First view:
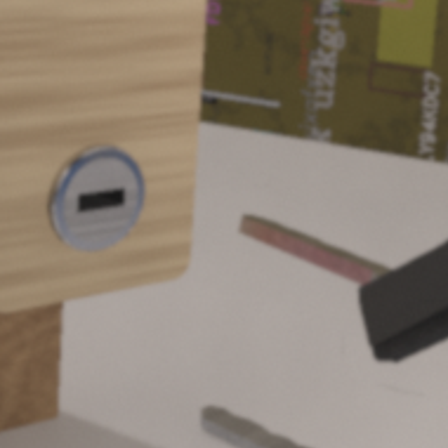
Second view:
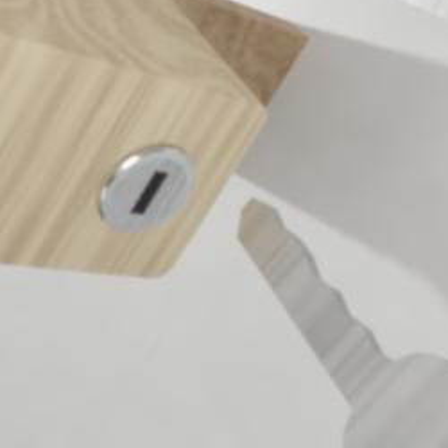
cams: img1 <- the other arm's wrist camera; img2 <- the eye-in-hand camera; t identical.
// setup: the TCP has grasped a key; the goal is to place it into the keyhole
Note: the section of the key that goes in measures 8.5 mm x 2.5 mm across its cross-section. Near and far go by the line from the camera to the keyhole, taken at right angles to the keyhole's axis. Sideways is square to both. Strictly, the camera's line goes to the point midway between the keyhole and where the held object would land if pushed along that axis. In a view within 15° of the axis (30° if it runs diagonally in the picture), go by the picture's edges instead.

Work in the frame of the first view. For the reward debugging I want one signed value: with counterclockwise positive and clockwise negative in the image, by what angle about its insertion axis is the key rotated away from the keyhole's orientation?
-14°
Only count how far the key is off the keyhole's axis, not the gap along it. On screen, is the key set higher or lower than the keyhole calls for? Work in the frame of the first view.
higher
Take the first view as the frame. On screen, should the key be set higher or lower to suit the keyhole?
lower
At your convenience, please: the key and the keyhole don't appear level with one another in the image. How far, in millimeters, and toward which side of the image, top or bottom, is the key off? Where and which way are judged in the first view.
Toward the top, 7.2 mm
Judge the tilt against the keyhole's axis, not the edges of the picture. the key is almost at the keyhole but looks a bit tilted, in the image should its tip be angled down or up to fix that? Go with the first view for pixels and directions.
its tip should be angled up.
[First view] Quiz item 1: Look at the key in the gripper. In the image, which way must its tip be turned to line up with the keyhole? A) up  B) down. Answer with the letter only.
A
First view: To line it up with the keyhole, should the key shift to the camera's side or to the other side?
the camera's side
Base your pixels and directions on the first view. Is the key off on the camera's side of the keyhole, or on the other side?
the other side
